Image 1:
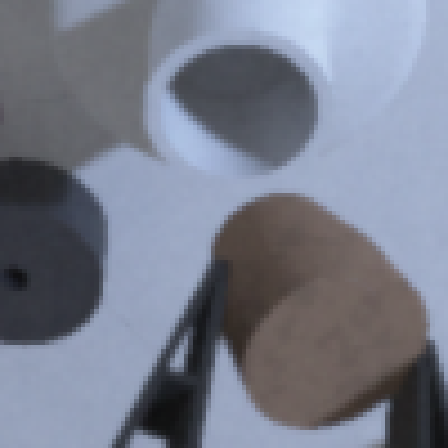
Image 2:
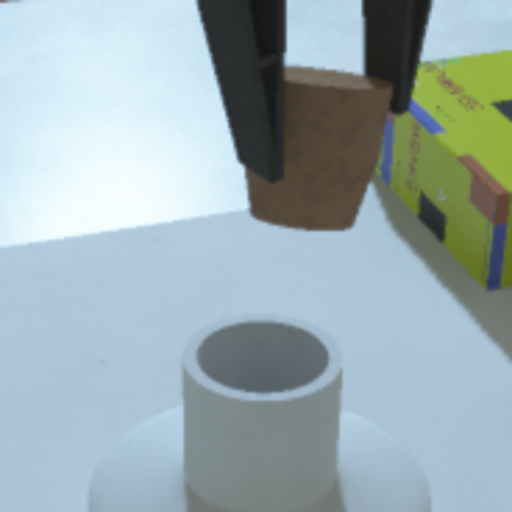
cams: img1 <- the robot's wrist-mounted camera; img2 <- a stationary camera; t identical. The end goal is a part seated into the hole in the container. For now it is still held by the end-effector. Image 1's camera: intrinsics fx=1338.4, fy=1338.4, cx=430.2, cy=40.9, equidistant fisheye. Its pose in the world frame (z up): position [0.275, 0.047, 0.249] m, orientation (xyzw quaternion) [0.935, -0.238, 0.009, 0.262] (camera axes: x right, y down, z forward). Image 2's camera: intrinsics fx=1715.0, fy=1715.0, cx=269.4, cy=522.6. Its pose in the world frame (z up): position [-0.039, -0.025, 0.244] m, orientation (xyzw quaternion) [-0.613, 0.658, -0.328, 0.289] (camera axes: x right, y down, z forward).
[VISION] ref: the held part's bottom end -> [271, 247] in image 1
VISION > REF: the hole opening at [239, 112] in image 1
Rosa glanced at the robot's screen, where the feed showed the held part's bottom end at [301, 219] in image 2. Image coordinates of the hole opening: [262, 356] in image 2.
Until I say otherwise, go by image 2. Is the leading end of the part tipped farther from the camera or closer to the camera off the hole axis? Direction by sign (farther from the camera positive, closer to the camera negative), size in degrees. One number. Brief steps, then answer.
If it were straight, the part would be seen about 62° from end-on
It's seen about 79° from end-on
Its tail end leans 79 - 62 = 17° farther from the camera, so its leading end points closer to the camera
So: -17
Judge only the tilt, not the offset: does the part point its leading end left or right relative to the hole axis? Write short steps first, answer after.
Leading end at [301, 219]
20 mm back along its center line: [315, 101]
If it were straight, that would be at [305, 110]
The difference has a component of 10.1 px right
At about 6.02 px/mm, that's 10.1 / 6.02 = 1.7 mm
Its tail end leans asin(1.7 / 20) = 5° that way, so its leading end points left
So: Left
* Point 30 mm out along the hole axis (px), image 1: [244, 231]
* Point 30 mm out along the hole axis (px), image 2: [266, 206]
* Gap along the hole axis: 27.1 mm
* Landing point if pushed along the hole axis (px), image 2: [296, 353]
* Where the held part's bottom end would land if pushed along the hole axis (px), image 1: [264, 140]
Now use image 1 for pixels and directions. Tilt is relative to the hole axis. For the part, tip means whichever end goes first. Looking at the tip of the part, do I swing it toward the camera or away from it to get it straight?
Toward
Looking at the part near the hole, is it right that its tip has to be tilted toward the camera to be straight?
Yes
